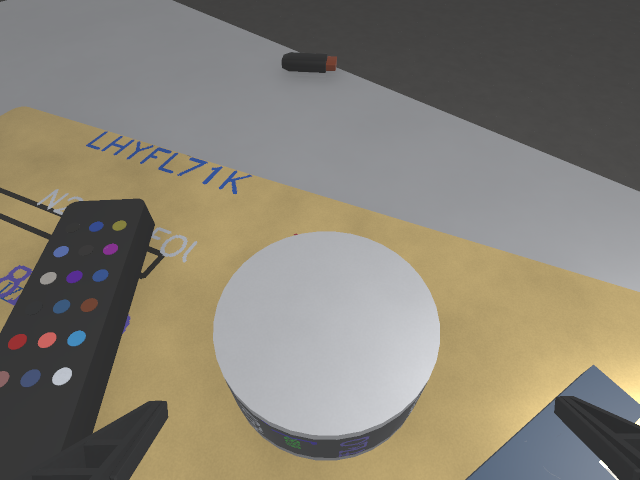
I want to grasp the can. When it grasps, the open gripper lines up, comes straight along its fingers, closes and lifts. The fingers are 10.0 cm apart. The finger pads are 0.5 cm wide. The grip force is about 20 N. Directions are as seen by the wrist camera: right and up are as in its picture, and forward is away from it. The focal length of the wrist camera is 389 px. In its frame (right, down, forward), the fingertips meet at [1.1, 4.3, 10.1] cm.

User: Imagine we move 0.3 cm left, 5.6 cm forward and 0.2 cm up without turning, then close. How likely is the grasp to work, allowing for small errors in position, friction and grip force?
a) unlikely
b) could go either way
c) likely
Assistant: c

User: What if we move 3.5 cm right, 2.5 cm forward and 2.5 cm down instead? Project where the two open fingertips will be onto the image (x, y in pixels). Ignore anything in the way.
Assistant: [305, 453] and [615, 450]

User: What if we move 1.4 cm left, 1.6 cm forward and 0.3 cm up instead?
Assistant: [141, 374] and [474, 370]

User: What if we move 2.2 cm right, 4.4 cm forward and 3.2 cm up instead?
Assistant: [274, 270] and [543, 267]

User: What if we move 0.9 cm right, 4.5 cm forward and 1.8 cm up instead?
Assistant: [237, 308] and [505, 304]
